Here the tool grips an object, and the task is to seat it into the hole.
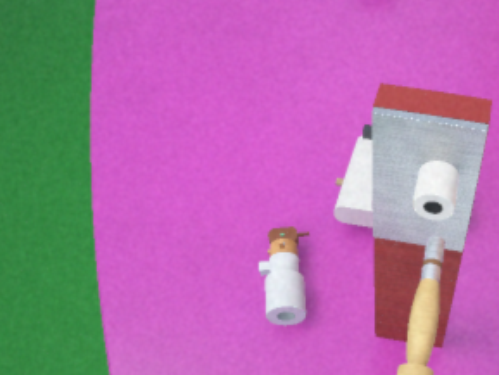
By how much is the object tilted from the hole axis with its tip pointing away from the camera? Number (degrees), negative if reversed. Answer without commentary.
0
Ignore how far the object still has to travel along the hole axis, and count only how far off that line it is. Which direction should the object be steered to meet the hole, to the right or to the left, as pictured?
It should be steered to the left.
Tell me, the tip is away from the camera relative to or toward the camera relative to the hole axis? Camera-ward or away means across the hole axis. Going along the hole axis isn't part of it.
Away
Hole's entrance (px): (433, 207)
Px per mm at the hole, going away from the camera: 2.1
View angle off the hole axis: 51°
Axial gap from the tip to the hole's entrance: 10.3 mm
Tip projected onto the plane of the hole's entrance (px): (440, 214)
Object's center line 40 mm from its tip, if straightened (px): (414, 365)
